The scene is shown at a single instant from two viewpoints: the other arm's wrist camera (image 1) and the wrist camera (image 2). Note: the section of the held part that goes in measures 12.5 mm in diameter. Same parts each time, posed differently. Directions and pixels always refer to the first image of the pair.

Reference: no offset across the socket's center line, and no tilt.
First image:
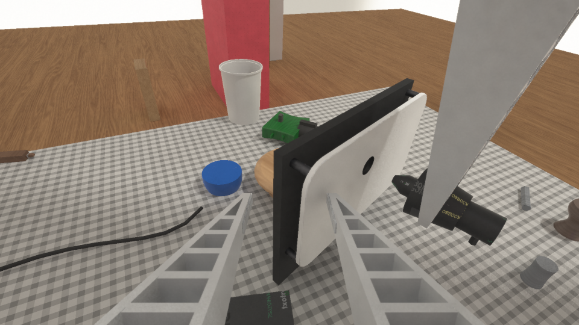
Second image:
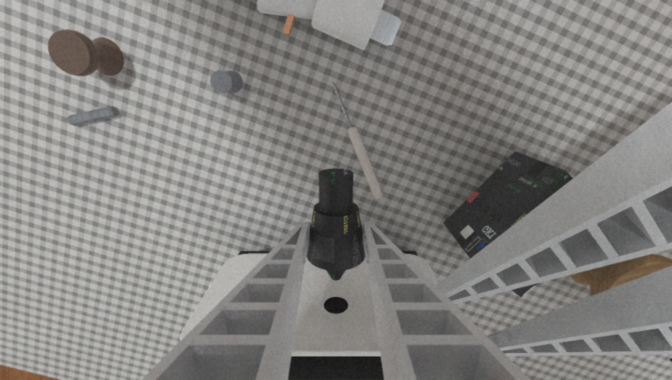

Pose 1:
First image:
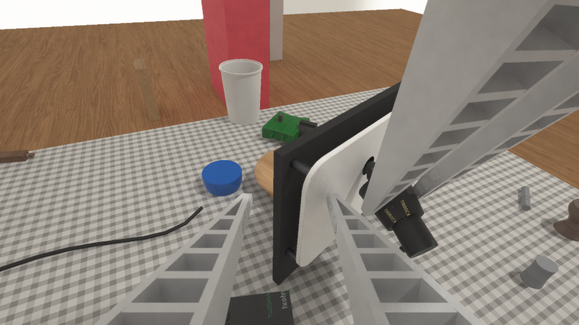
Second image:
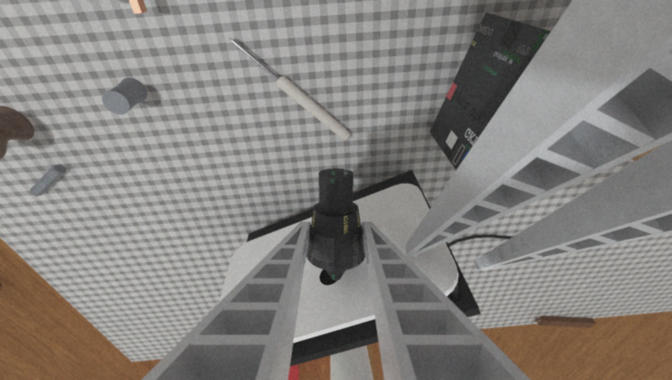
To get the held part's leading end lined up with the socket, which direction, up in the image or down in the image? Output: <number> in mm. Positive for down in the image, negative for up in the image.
+1.7
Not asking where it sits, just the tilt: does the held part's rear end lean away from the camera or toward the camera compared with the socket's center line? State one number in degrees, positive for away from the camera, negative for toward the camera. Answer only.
-9
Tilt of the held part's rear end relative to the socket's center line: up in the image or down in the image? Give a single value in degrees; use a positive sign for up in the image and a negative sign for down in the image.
-29
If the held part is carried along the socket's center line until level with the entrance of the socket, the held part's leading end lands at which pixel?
(366, 161)
